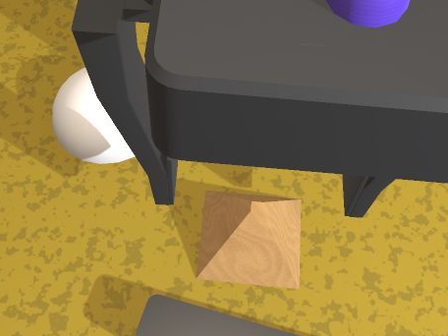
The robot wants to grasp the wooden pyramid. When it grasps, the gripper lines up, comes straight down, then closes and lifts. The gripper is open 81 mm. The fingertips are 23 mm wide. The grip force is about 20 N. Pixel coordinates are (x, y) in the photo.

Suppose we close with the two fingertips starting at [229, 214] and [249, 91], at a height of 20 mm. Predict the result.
A finger hits the wooden pyramid on the way in.
